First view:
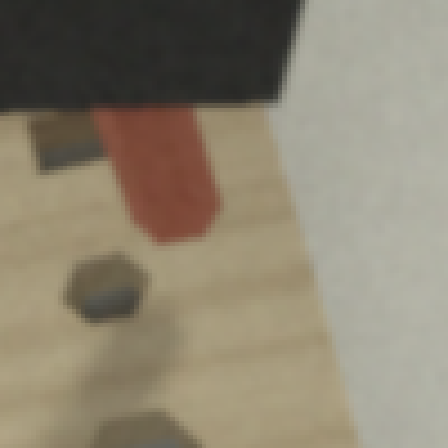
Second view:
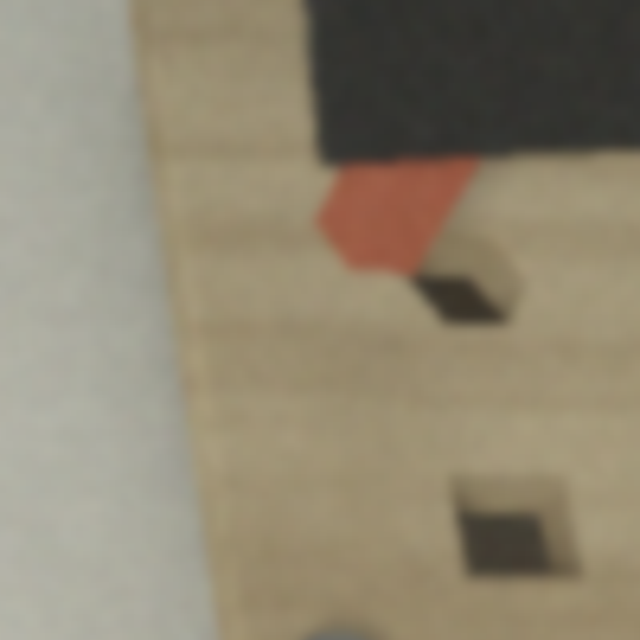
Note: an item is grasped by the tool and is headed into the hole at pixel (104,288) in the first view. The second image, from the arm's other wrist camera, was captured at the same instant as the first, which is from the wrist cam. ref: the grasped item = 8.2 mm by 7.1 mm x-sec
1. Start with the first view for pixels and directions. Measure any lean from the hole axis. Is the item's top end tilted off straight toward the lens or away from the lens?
Away from the lens, 3.8 degrees.

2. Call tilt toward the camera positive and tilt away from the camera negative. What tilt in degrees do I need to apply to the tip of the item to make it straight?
-3.8°

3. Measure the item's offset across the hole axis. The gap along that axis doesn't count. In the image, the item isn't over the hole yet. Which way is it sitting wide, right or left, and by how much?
Right, 8.2 mm

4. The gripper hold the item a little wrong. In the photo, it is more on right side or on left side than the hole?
Right side

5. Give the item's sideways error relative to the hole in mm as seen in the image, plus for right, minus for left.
+8.2 mm
